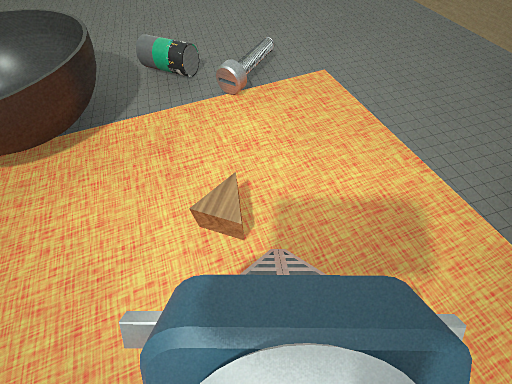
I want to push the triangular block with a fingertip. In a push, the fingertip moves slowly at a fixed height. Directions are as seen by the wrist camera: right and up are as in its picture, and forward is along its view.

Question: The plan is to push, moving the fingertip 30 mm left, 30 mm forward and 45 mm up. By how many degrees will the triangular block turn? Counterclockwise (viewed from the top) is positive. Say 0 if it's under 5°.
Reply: 37

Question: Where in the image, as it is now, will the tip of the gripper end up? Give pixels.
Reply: (232, 181)

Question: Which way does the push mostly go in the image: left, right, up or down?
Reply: up

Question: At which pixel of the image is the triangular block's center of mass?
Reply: (225, 210)

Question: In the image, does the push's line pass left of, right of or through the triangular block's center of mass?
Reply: Right of it

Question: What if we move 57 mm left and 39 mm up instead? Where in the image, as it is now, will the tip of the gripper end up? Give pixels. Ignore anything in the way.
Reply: (181, 189)

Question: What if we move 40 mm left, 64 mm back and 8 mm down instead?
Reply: (167, 339)
